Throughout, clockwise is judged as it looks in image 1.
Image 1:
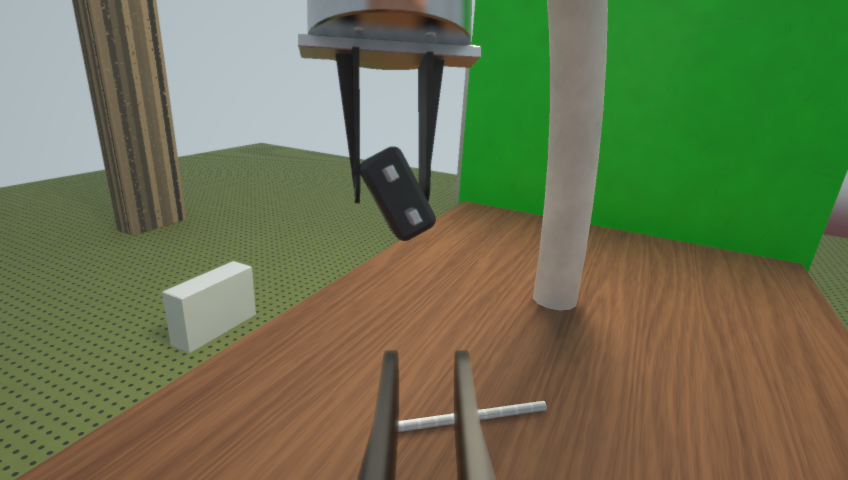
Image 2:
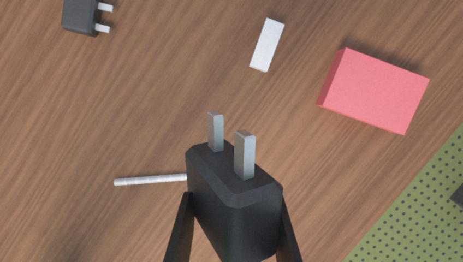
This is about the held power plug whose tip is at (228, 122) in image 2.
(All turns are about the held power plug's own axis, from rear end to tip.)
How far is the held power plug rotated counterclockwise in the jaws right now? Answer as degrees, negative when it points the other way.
29
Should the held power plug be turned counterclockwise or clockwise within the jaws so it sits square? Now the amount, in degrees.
29° clockwise
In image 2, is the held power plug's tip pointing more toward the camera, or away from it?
toward
